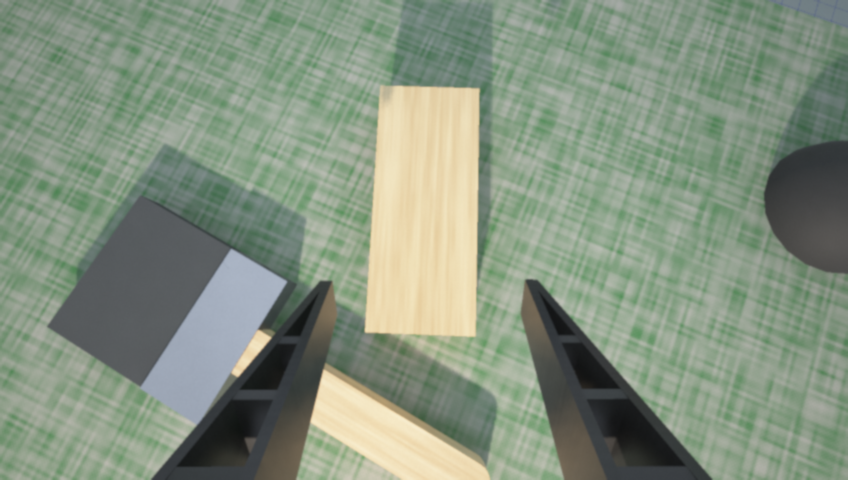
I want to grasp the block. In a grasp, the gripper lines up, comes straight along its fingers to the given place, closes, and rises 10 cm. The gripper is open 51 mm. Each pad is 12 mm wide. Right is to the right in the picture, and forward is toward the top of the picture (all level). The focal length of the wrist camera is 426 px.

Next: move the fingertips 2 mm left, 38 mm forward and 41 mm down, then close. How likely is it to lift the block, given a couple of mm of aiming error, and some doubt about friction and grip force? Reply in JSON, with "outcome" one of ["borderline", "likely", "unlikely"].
{"outcome": "likely"}

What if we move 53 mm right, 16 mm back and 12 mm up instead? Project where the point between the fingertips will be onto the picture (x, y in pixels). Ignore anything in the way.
(651, 362)

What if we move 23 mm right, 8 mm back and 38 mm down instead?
(494, 325)
